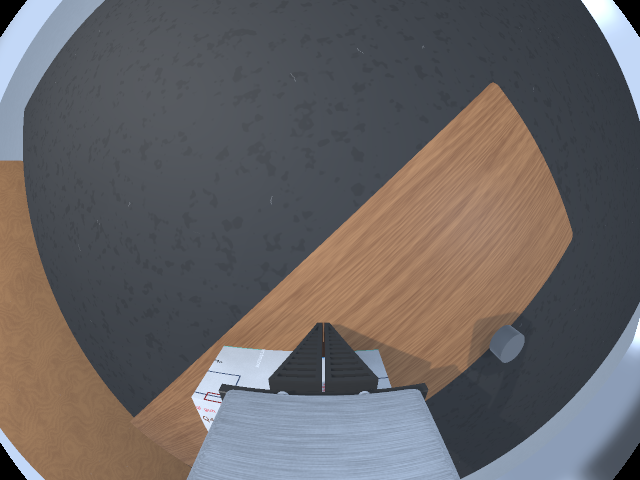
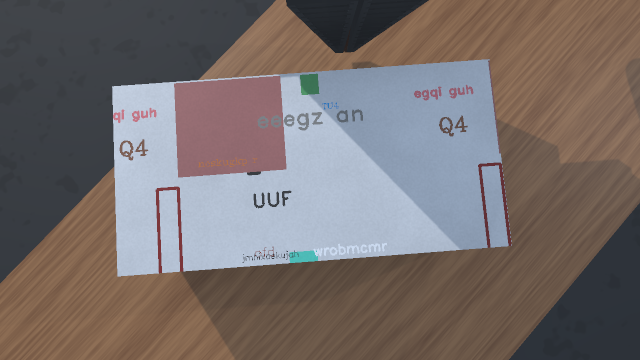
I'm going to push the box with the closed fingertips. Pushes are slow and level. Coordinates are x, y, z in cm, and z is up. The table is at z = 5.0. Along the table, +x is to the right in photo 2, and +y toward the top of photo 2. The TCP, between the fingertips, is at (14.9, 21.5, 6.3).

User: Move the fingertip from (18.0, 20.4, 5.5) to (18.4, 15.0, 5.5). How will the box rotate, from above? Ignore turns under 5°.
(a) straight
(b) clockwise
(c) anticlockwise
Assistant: b
